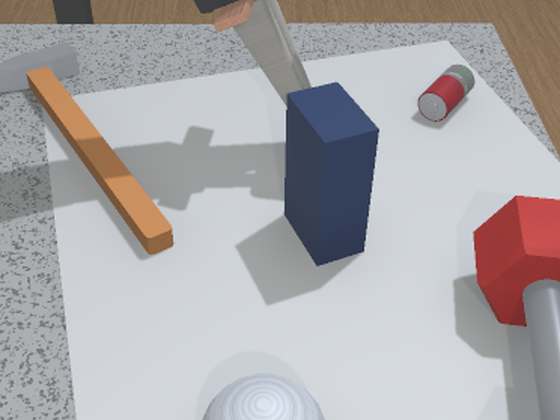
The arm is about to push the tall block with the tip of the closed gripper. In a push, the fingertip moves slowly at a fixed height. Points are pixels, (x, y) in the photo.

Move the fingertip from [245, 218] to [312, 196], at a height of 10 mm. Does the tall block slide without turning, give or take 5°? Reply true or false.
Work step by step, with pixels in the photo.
In the photo, it goes mostly right.
The center of mass is at [327, 175]. Projected to the push's height, it's at [323, 221].
The push's line passes above the center of mass.
Pushing right, above the center of mass, turns it clockwise.
Answer: false
